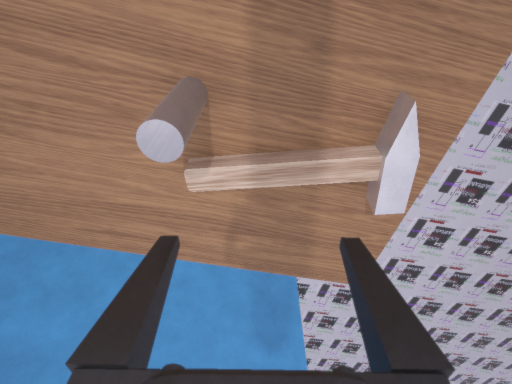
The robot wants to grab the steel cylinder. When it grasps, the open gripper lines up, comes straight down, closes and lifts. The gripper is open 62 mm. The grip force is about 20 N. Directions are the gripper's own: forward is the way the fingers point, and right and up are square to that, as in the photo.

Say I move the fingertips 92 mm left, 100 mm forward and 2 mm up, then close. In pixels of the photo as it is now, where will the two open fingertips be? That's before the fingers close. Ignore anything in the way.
(76, 129) and (169, 129)

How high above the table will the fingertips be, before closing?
83 mm

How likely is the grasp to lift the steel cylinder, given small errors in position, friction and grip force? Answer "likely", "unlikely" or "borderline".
unlikely
